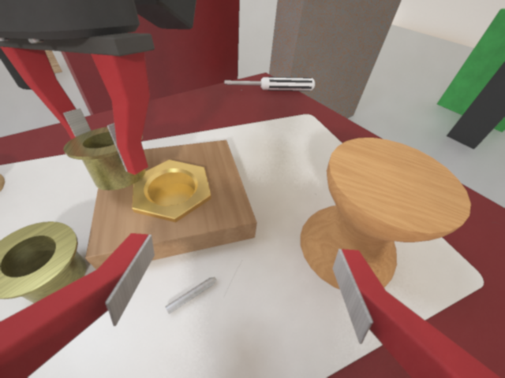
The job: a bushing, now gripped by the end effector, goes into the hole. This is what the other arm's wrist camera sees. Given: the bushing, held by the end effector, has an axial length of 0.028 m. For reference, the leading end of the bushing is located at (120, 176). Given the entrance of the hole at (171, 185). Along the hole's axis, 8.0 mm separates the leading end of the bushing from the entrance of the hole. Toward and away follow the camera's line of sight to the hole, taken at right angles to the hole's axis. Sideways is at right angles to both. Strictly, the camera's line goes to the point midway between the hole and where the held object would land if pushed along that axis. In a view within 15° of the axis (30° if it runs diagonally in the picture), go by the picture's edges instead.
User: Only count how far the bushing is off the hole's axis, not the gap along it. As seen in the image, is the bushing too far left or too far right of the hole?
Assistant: Too far left

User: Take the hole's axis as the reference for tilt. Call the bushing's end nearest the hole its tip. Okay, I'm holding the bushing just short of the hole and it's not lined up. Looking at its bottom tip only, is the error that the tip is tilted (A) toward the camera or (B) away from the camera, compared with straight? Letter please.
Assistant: A

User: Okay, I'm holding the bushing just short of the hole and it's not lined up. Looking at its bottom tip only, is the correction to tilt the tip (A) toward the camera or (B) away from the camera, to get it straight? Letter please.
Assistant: B
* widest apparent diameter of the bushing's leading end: 53 px
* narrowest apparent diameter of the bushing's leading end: 23 px
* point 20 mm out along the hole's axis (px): (166, 165)
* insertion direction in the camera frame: [-0.07, 0.68, 0.73]
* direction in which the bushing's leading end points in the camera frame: [0.03, 0.80, 0.60]
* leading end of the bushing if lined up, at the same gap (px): (169, 178)
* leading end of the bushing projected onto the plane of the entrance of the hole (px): (124, 183)
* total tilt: 12°
